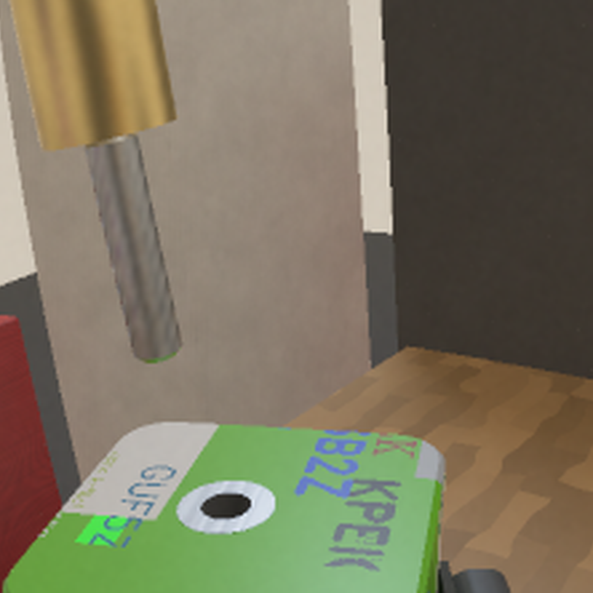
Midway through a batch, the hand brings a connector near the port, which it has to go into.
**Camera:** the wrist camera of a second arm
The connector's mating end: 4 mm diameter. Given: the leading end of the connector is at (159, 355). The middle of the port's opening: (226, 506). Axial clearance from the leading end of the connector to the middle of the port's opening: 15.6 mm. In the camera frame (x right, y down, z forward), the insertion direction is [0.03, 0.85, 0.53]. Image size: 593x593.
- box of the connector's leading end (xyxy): [142, 348, 176, 363]
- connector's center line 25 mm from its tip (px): (90, 41)
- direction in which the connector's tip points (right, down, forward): [0.13, 0.83, 0.54]
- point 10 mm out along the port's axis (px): (215, 404)
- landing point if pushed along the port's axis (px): (182, 522)
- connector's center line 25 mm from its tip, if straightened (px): (128, 34)

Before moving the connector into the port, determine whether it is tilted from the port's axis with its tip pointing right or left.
right

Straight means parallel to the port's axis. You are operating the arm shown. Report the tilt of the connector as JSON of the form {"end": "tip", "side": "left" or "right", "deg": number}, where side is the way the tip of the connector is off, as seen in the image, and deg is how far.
{"end": "tip", "side": "right", "deg": 6}

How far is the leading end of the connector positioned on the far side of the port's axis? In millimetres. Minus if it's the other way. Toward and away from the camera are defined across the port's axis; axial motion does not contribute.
-1.7

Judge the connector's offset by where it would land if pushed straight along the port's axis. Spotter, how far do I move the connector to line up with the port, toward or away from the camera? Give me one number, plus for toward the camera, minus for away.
-1.7 mm

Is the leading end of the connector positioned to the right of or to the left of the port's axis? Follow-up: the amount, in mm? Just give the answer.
left, 4.1 mm

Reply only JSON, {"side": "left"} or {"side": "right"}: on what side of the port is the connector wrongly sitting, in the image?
{"side": "left"}

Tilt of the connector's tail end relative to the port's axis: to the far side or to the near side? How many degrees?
0°
